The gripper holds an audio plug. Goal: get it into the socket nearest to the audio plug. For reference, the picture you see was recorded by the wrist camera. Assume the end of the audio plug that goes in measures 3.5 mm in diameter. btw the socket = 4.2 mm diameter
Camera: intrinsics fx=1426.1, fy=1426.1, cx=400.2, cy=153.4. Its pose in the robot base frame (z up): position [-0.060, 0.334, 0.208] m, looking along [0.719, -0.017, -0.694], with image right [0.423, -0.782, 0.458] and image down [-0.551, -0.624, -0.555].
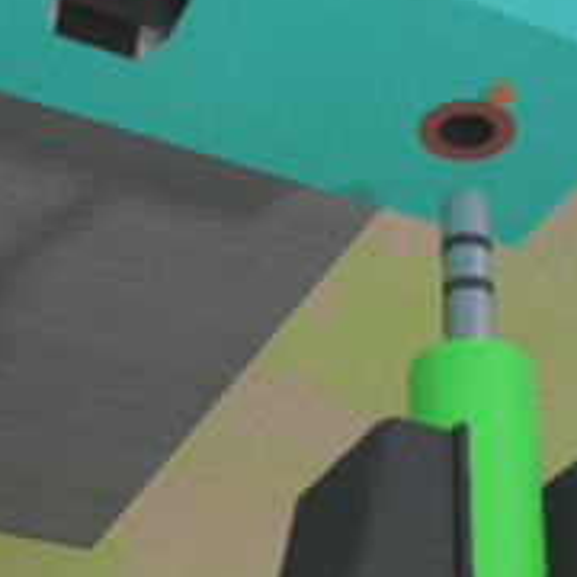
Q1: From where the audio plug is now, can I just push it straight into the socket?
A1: Yes. It's lined up and straight, so slide it straight in.

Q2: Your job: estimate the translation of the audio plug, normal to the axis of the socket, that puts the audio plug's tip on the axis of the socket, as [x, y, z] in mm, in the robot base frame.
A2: [0.1, -0.3, 0.1]

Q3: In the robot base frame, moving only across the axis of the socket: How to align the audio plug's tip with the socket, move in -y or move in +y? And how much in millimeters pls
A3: -y, 0.3 mm
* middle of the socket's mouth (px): (466,130)
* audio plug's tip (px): (464,198)
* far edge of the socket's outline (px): (467,148)
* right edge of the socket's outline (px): (495,129)
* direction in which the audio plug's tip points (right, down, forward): [0.00, -0.78, 0.62]

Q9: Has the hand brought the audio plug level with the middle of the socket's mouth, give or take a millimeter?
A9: no
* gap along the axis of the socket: 6.3 mm
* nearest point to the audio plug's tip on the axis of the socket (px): (469,199)
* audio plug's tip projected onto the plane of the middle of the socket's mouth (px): (462,130)
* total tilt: 0°
